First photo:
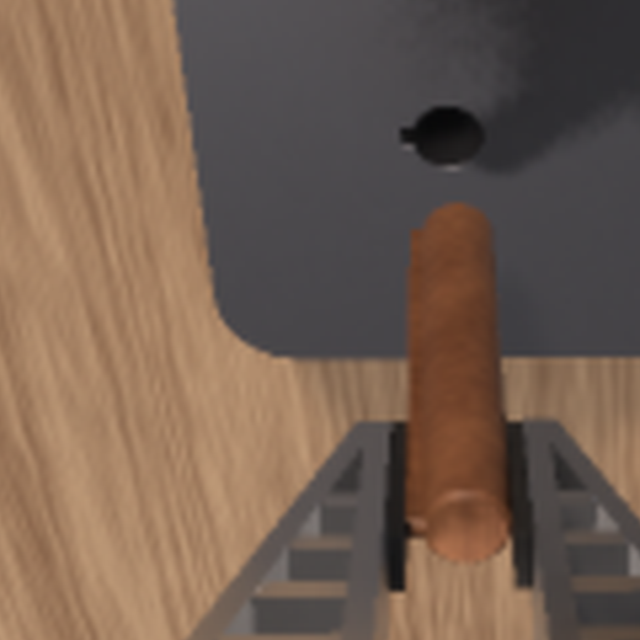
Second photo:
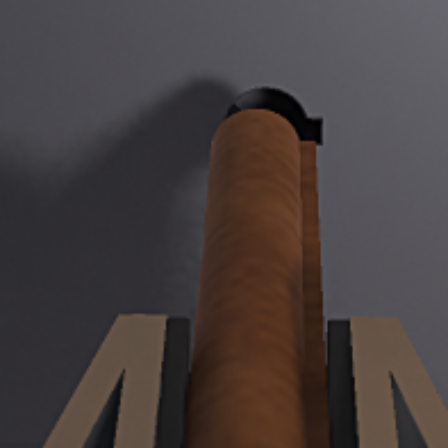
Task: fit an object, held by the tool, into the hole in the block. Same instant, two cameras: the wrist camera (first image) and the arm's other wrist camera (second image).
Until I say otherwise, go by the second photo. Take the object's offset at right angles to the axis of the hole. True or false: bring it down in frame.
True
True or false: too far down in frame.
False
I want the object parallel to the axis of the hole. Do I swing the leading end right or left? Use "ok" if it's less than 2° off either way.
ok
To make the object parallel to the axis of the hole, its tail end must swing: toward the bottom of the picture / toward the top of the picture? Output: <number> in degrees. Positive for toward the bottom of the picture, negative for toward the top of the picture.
-9
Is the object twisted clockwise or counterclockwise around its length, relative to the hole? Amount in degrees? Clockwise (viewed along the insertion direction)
0°
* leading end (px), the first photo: [457, 234]
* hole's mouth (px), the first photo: [447, 137]
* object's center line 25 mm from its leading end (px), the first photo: [461, 354]
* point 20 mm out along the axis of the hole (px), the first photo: [449, 246]
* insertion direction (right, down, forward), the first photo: [-0.07, -0.73, 0.68]
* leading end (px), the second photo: [255, 148]
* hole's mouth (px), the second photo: [265, 130]
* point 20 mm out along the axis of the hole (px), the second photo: [265, 186]
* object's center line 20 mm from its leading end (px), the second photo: [252, 256]
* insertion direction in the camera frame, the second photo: [-0.02, -0.02, 1.00]
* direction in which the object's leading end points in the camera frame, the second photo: [-0.01, -0.18, 0.98]
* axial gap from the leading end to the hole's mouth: 15.2 mm
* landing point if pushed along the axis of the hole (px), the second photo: [256, 109]
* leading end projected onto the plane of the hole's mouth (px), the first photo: [455, 152]
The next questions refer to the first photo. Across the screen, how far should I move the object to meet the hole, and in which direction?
0.8 mm to the left
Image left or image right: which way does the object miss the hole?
Image right
